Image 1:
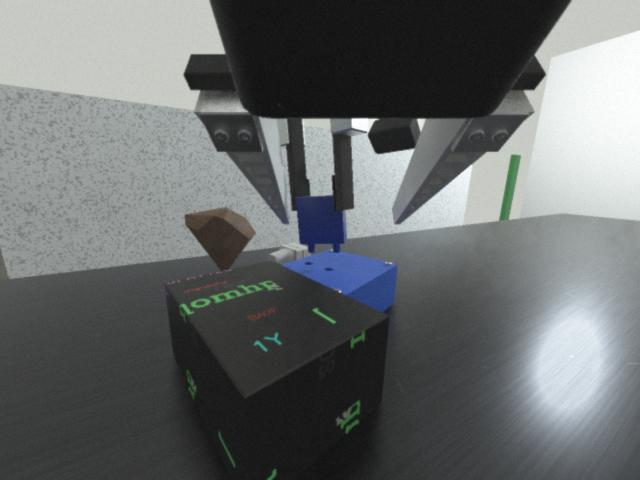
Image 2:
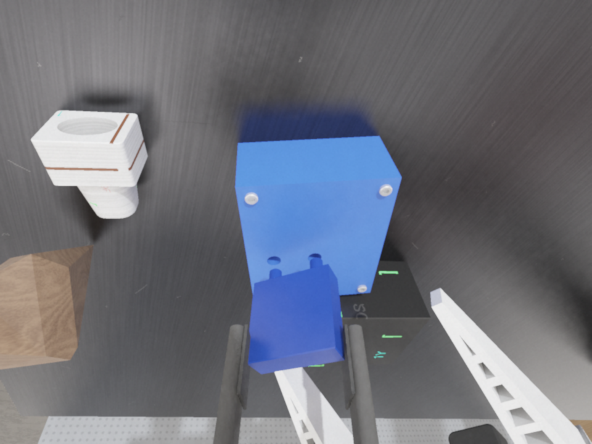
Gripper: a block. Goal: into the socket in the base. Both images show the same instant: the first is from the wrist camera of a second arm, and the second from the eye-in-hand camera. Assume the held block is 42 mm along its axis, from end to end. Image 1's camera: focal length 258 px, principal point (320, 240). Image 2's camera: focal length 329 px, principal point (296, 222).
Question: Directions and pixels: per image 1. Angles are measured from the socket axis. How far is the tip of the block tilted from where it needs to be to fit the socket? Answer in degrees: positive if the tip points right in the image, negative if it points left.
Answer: +5.2°
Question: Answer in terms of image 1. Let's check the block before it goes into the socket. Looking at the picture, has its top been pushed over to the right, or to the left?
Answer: Left
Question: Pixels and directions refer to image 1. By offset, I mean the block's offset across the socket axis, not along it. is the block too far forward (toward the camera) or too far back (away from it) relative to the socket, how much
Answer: too far back, 5 mm
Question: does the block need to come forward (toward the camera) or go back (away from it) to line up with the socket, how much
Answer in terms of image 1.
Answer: forward, 5 mm
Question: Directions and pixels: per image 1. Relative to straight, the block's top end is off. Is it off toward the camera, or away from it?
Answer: away
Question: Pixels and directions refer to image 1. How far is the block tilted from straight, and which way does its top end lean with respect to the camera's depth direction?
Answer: 2.1 degrees, top end away from the camera
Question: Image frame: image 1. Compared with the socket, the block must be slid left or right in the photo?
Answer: Left
